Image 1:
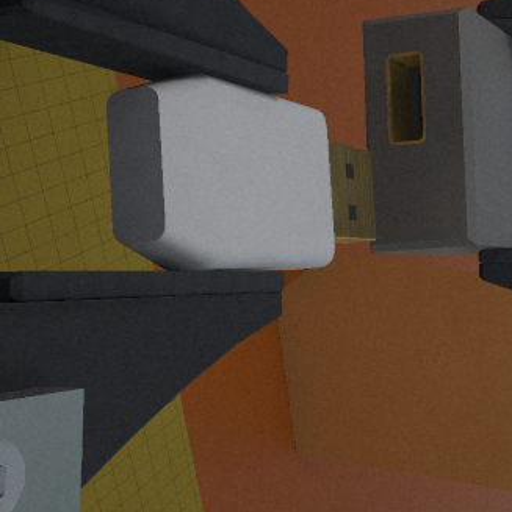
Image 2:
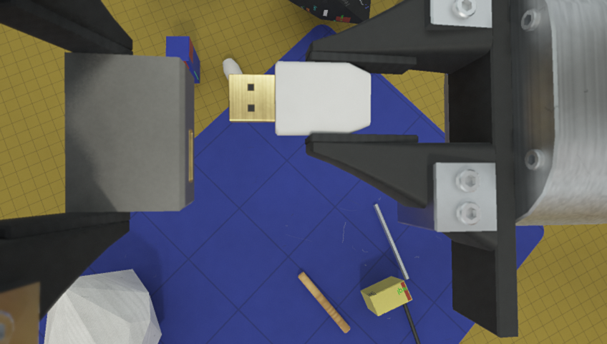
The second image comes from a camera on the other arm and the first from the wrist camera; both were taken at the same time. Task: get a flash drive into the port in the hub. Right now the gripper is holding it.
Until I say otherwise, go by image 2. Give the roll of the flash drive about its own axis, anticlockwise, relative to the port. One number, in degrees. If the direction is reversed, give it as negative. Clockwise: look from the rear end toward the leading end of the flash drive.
2
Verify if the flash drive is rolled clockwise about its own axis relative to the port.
No
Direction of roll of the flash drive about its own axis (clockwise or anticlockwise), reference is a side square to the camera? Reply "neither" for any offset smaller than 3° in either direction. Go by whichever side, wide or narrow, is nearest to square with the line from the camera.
Clockwise
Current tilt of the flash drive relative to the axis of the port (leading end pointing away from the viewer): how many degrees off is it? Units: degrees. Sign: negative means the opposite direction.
2
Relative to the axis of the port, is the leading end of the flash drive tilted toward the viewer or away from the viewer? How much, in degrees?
Away, 2°
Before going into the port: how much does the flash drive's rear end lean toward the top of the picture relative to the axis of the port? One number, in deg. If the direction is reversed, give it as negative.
1
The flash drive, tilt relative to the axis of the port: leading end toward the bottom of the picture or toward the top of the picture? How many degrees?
Down, 1°
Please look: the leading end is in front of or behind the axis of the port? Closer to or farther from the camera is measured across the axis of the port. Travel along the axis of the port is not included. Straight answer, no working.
Behind
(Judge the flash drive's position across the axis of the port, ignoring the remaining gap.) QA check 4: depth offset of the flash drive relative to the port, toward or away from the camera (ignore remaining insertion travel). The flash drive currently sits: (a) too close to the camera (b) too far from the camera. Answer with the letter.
b
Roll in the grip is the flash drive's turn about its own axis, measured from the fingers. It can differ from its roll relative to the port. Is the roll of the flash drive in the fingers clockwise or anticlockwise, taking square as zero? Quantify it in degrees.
Anticlockwise, 5°
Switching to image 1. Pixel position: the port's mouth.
(405, 98)
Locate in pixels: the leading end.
(358, 197)
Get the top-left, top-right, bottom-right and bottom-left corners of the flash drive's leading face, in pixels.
(340, 154), (371, 150), (377, 240), (346, 243)
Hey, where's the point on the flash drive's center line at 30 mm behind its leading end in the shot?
(193, 173)
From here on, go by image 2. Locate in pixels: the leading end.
(229, 98)
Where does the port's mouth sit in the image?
(190, 155)
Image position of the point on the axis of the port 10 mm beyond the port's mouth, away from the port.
(231, 156)
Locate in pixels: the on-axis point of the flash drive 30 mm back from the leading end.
(342, 100)
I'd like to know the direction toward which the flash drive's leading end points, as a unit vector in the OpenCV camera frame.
[-0.99, 0.01, -0.10]
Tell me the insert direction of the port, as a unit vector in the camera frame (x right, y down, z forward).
[-0.99, 0.00, -0.14]
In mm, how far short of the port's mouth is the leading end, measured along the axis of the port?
9.4 mm
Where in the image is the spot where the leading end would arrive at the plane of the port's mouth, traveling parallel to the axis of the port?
(192, 97)
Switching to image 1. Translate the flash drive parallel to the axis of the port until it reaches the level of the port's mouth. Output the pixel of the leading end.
(396, 202)
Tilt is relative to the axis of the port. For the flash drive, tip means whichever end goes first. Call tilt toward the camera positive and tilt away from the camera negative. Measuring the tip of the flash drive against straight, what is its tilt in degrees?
-2°
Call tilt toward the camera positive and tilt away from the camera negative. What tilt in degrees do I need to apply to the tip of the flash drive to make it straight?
+2°
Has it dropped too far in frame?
Yes
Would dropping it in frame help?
No
